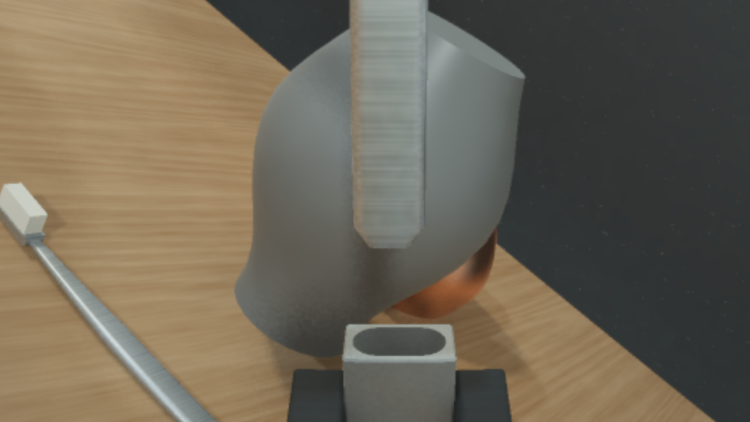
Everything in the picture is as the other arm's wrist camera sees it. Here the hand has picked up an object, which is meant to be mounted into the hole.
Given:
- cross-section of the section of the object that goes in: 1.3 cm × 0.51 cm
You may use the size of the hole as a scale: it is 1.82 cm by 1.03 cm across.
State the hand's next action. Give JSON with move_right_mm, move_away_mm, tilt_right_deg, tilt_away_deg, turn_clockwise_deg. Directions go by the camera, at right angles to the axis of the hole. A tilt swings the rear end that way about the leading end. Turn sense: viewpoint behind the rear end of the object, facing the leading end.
{"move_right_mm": 1.8, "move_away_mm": 0.0, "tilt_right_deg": 0, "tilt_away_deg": 0, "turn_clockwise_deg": 0}
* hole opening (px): (399, 341)
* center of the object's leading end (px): (389, 244)
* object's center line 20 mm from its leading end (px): (389, 141)
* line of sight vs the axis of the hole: 57.2°
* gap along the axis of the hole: 21 mm
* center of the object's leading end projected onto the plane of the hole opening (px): (389, 341)
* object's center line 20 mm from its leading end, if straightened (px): (388, 140)
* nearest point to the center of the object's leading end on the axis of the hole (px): (399, 244)
